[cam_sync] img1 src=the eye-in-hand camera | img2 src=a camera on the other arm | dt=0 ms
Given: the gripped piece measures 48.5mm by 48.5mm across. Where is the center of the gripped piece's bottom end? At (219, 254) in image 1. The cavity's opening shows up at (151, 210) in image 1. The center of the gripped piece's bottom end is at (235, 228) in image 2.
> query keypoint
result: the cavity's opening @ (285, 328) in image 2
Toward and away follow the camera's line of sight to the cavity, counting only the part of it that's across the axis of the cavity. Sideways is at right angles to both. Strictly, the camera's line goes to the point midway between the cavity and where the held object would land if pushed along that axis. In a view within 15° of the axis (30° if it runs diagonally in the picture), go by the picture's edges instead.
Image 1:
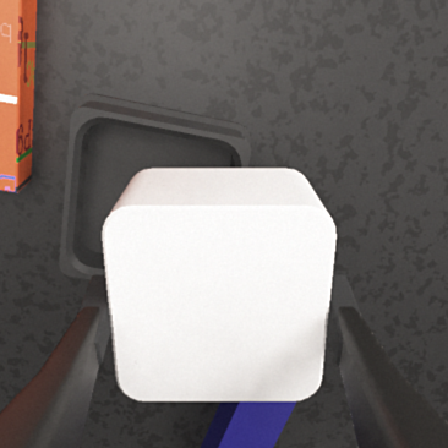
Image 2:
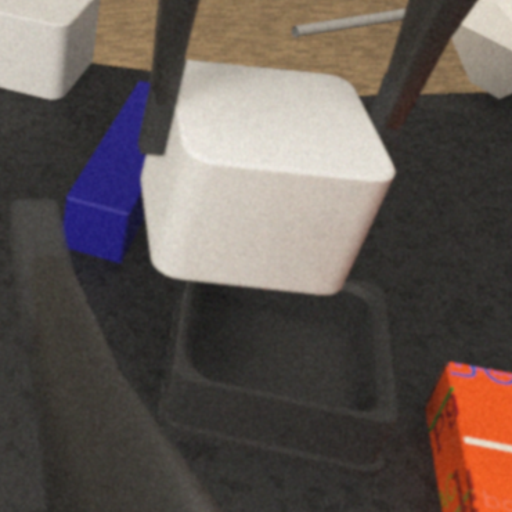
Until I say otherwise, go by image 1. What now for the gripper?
Tilt the gripped piece's tail end 4 degrees to the right, pivoting on its leading end. Turn it 11 degrees clockwise, as seen from its tail end. Move the gripped piece 20.3 mm to the left and 2.9 mm nearer to the camera. Then guide it straight in.
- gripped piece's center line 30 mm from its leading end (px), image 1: (219, 301)
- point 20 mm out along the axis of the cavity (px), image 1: (148, 230)
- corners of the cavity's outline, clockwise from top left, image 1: (83, 119), (240, 150), (210, 288), (69, 266)
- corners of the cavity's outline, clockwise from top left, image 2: (204, 259), (371, 290), (382, 411), (190, 371)
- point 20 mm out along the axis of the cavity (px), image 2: (302, 276)
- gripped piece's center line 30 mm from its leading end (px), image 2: (267, 135)
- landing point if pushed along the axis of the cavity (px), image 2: (212, 316)
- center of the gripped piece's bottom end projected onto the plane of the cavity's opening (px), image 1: (212, 218)
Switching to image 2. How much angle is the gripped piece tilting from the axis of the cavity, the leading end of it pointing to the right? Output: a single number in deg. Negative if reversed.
-4
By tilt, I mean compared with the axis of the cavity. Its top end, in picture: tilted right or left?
right
